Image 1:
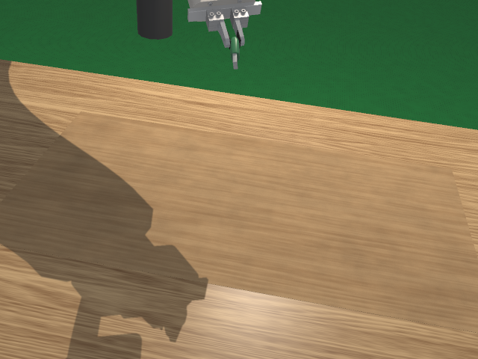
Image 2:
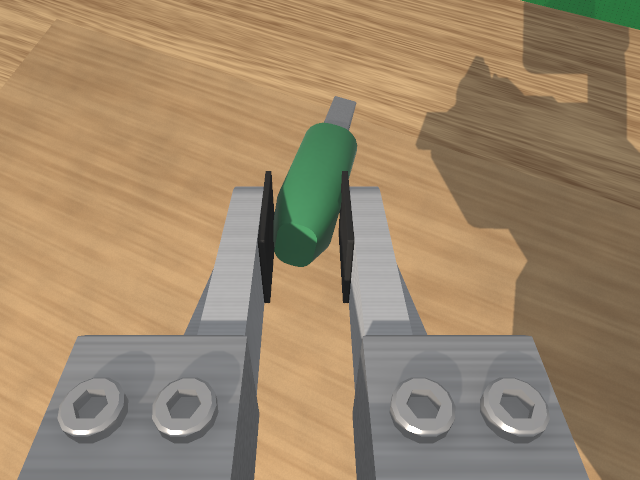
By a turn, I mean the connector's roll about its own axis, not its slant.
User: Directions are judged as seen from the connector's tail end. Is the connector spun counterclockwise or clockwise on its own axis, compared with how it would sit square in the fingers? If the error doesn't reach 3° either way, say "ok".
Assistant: Clockwise
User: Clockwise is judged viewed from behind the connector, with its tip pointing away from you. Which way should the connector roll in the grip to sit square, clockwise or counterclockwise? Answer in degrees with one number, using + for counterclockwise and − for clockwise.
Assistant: +10
